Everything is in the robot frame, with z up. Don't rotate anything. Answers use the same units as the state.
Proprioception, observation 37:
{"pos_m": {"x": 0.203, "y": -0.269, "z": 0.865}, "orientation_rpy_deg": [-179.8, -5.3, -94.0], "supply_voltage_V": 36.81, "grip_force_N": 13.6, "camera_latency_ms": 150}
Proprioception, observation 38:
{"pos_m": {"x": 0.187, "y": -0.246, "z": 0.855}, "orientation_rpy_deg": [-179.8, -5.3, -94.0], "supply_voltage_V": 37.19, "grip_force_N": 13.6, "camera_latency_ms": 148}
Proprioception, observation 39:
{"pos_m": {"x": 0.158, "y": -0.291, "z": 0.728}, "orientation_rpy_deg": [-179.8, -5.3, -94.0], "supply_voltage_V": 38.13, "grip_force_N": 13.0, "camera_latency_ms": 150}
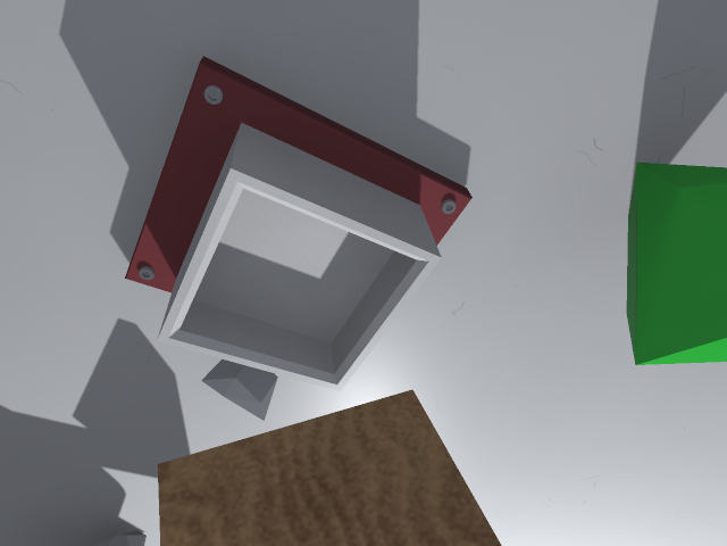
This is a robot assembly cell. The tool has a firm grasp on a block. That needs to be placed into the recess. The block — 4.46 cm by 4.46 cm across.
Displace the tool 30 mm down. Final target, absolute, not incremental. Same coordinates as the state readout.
{"x": 0.158, "y": -0.291, "z": 0.698}
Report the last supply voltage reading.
38.13 V
